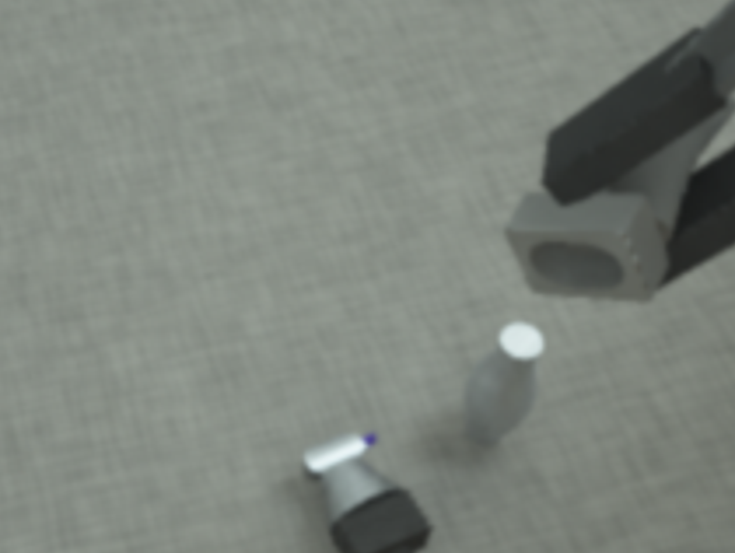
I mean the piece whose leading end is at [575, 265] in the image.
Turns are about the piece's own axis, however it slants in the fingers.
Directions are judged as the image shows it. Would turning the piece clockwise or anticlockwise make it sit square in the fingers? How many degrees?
Anticlockwise, 24.2°
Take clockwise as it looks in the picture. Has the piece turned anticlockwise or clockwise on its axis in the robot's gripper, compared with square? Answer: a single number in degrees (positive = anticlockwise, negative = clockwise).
-24.2
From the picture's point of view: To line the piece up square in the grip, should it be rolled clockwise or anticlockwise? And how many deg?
Anticlockwise, 24.2°
